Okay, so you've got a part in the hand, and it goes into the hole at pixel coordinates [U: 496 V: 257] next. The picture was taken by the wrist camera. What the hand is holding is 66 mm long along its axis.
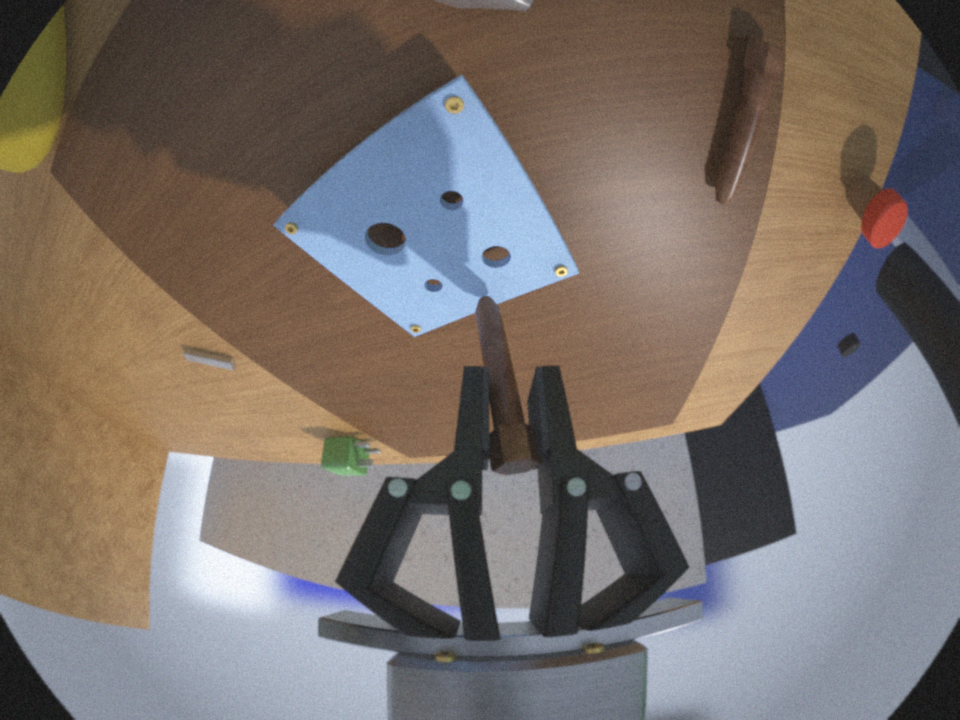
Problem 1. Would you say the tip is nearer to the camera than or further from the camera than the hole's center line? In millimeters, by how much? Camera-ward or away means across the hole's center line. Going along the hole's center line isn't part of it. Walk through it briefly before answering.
Tip at x=485, y=301, hole at x=496, y=257
Gap along the axis ≈ 3.0 mm
Pushed straight in, it lands at x=485, y=295
Its miss has a component of 38.0 px further from the camera
Scale that way ≈ 1.92 px/mm
Offset = 38.0 / 1.92 = 19.8 mm
=> further, 19.8 mm
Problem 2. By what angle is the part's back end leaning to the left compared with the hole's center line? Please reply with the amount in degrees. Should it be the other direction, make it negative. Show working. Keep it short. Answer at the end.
Tip at x=485, y=301
50 mm back along its center line: x=507, y=417
If it were straight, that would be at x=487, y=424
The difference has a component of 20.3 px to the right
At about 3.3 px/mm, that's 20.3 / 3.3 = 6.2 mm
Its back end leans asin(6.2 / 50) = 7° that way, so its tip points to the left
=> -7
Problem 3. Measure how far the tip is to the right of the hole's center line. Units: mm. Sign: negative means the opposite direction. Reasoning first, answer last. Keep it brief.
Tip at x=485, y=301, hole at x=496, y=257
Gap along the axis ≈ 3.0 mm
Pushed straight in, it lands at x=485, y=295
Its miss has a component of 12.0 px to the left
Scale that way ≈ 2.71 px/mm
Offset = 12.0 / 2.71 = 4.4 mm
=> -4.4
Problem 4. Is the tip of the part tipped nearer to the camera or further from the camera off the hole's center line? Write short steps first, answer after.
If it were straight, the part would be seen about 49° from end-on
It's seen about 44° from end-on
Its back end leans 49 - 44 = 5° nearer to the camera, so its tip points further from the camera
=> further
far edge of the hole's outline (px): x=496, y=267
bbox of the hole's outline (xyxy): [481, 245, 510, 267]
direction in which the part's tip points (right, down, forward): [-0.13, -0.79, 0.60]
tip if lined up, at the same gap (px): x=496, y=262
